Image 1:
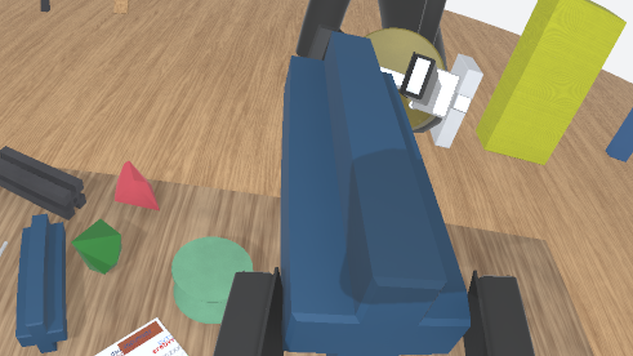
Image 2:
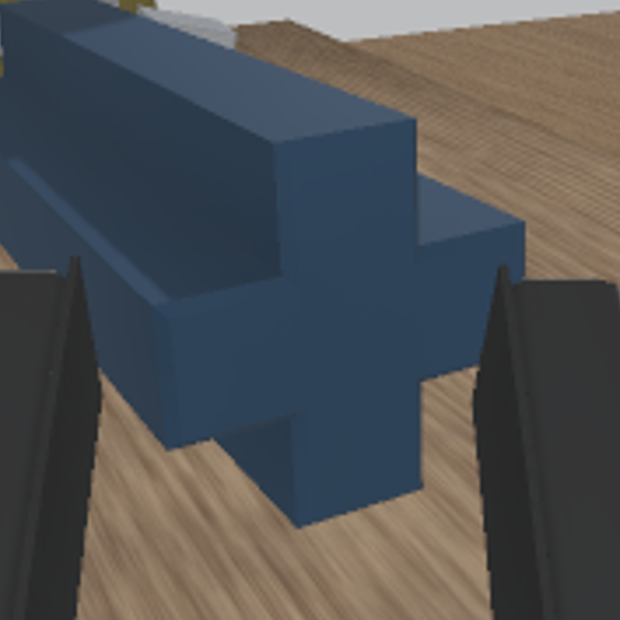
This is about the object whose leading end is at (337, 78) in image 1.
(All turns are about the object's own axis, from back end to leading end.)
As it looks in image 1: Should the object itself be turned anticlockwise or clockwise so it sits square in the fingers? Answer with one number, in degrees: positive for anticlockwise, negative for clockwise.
16

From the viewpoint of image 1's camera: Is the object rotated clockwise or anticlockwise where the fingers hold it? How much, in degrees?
16° clockwise

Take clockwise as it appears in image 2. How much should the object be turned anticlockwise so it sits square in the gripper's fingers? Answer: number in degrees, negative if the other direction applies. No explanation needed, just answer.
-16

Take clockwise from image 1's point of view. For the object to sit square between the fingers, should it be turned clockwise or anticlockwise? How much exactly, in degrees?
16° anticlockwise

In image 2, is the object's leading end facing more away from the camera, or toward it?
toward
